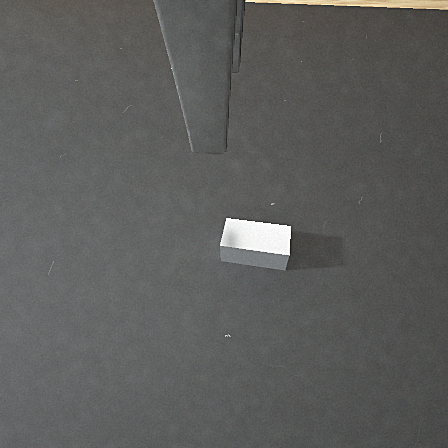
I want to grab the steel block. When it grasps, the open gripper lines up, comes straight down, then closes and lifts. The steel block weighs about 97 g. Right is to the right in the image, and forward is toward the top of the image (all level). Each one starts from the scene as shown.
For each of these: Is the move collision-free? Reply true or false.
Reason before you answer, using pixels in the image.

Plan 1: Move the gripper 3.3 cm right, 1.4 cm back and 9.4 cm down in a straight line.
Path of the gripper's tip: [220, 103] to [276, 248]
Height above the table: 8.3 cm to -1.1 cm
After 8.9 cm, a finger hits the table at [263, 200].
Answer: false

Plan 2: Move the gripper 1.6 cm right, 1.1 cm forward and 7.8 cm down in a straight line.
Path of the gripper's tip: [220, 103] to [248, 204]
Height above the table: 8.3 cm to 0.6 cm
After 7.0 cm, a finger hits the steel block at [253, 233].
Answer: false
